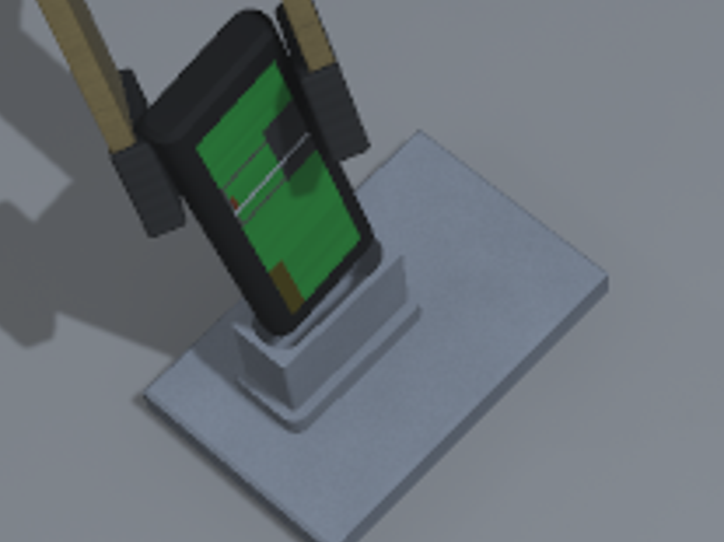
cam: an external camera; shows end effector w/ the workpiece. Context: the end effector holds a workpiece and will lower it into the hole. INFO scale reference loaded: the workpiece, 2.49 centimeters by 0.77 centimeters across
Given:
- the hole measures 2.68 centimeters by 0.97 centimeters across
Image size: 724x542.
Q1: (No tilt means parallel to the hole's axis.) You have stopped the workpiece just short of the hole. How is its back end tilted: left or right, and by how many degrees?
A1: Left, 10°

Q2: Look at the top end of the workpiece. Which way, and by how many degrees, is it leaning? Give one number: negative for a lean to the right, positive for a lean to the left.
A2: +10°

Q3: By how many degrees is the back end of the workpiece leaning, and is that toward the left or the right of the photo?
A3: 10°, toward the left.

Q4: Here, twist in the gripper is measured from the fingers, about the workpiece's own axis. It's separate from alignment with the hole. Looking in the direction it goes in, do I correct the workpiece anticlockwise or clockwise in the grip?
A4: clockwise

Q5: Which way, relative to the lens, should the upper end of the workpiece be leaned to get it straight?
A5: Toward the lens

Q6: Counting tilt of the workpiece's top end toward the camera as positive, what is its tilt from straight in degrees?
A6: -2°

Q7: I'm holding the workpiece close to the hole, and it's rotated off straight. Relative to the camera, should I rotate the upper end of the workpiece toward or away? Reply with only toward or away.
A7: toward
